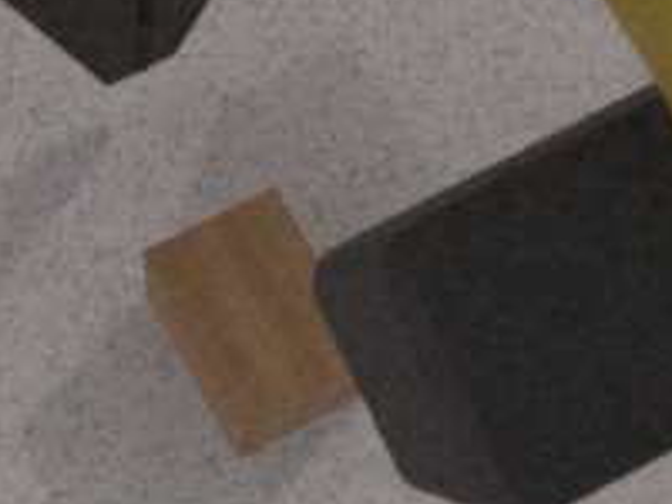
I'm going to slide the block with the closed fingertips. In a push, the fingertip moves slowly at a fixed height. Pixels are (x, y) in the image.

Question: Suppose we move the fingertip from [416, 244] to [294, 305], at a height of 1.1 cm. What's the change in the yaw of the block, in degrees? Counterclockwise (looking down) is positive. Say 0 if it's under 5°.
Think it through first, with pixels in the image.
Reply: In the image, it goes mostly left.
The center of mass is at [256, 326].
The push's line passes through the center of mass.
Pushing left, through the center of mass, slides it with almost no turn.
Answer: 0
